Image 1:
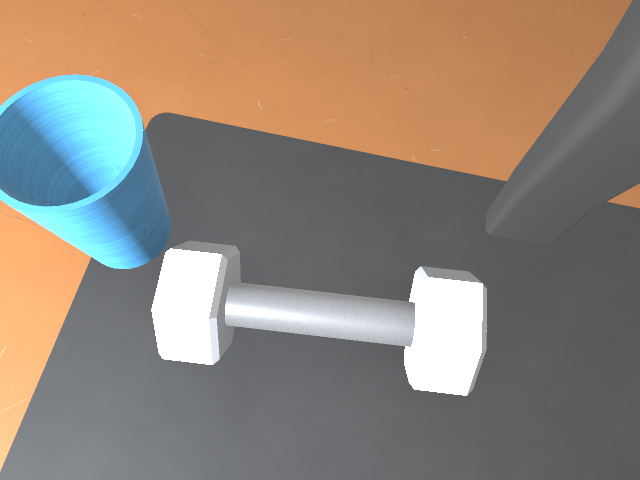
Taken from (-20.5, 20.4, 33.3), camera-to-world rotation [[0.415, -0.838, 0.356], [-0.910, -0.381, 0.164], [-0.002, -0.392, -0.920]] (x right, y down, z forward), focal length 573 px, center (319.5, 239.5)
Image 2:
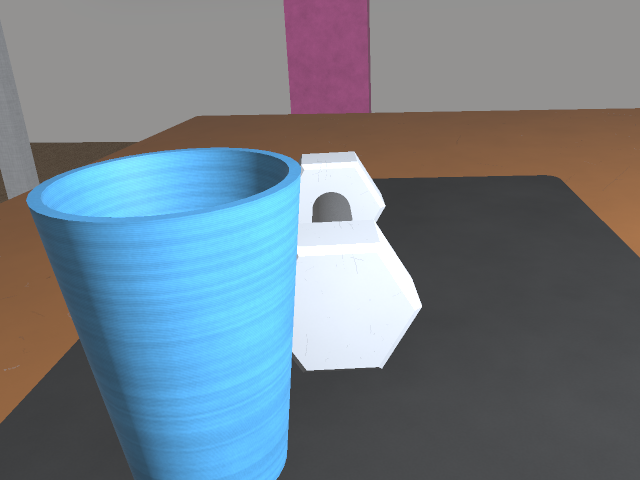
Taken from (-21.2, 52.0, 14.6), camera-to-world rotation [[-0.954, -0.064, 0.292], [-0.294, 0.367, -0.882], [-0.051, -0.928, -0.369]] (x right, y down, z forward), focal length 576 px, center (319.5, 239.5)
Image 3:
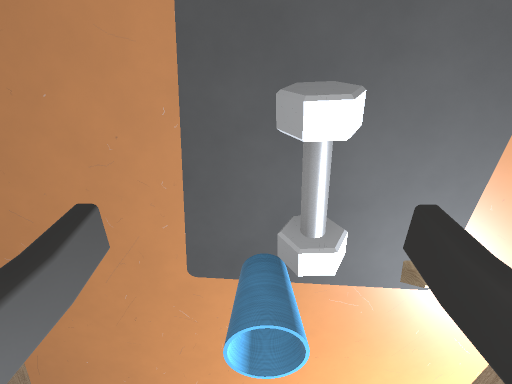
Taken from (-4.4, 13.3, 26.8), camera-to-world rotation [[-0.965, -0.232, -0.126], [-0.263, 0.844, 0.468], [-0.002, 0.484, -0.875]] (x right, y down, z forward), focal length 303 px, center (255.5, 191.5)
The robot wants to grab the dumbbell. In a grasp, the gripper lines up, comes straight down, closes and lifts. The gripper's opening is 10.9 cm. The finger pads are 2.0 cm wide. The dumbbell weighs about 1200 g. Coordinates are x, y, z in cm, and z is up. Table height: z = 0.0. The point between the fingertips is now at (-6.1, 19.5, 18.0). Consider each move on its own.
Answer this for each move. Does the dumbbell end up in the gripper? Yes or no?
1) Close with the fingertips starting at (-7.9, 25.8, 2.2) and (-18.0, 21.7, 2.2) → Yes
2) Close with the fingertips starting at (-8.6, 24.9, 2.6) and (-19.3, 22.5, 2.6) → Yes
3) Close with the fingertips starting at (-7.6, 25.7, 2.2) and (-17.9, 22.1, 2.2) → Yes
